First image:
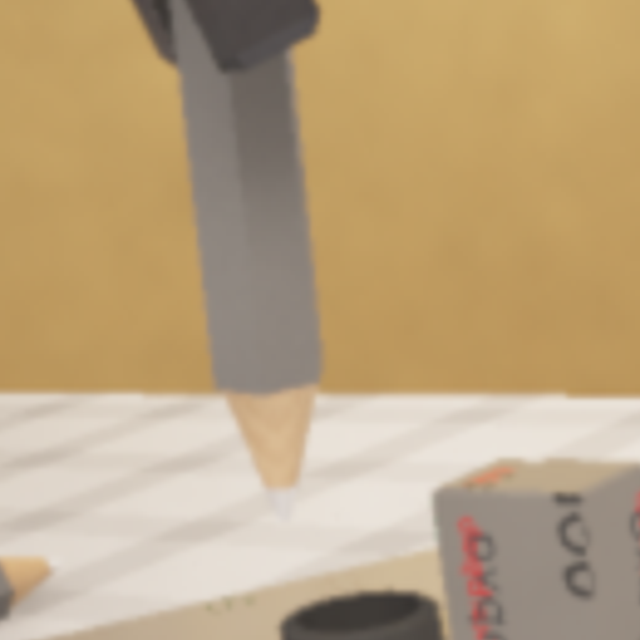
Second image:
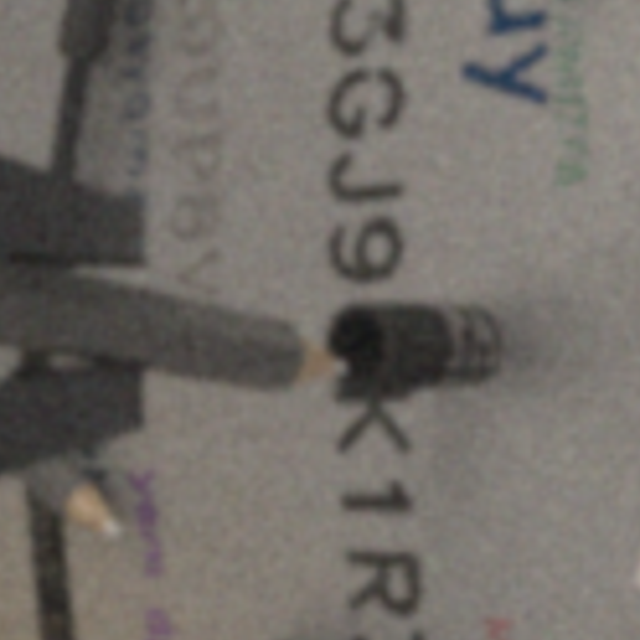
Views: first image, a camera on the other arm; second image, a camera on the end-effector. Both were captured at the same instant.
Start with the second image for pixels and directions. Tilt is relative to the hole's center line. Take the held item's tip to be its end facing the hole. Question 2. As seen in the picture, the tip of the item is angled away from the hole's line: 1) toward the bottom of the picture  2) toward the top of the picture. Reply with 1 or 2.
1

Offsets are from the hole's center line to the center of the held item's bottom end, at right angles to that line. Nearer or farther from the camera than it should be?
nearer

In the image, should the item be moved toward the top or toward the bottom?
Top
